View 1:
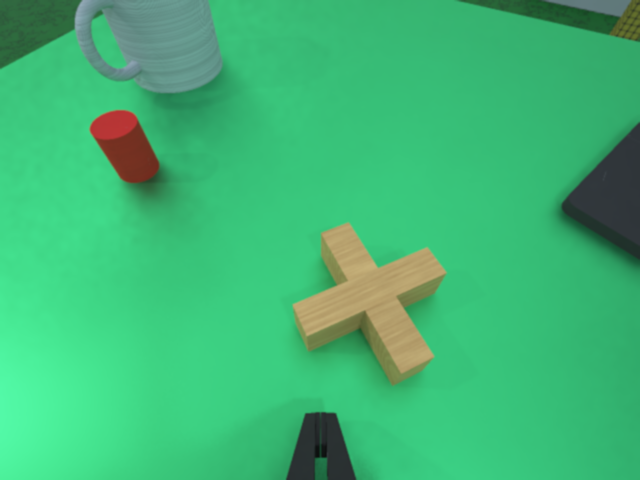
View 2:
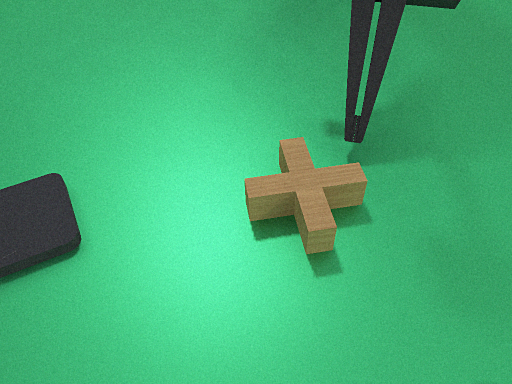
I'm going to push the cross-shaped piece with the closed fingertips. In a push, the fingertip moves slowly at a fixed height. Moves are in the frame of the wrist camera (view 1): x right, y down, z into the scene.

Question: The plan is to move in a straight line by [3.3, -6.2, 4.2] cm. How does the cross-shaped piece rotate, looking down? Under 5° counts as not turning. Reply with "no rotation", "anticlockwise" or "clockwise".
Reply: no rotation

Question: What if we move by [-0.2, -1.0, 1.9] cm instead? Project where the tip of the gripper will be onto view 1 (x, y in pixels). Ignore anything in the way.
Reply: [316, 379]

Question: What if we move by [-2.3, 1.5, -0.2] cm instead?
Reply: [268, 453]
